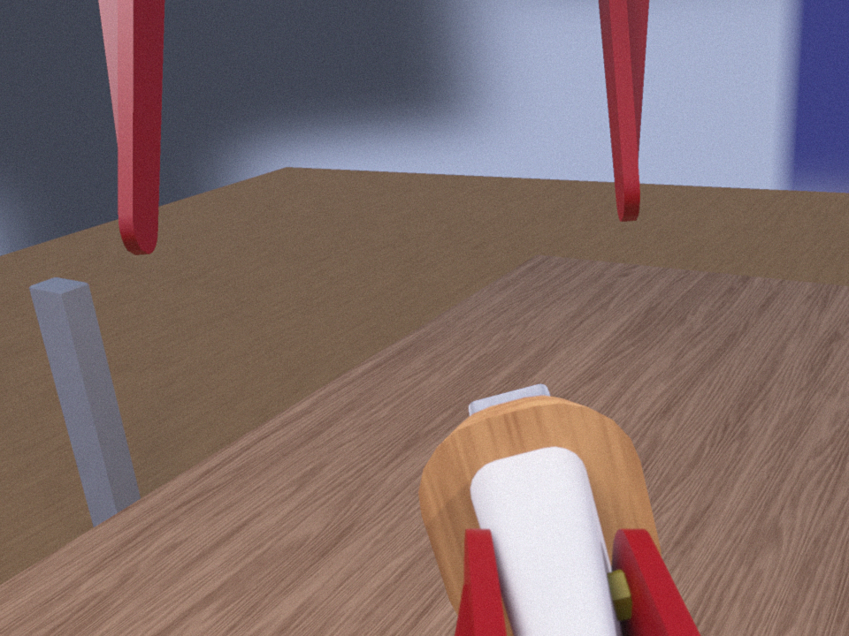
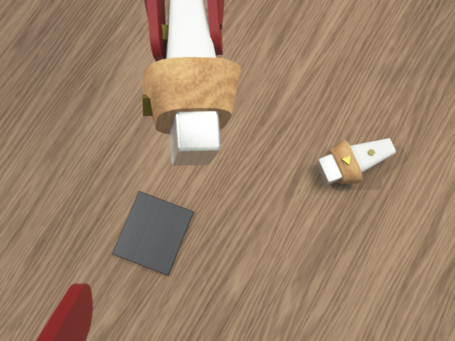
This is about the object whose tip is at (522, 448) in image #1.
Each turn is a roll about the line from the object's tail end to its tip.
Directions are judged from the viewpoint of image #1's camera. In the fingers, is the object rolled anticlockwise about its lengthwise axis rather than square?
yes
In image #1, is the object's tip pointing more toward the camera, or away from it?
away
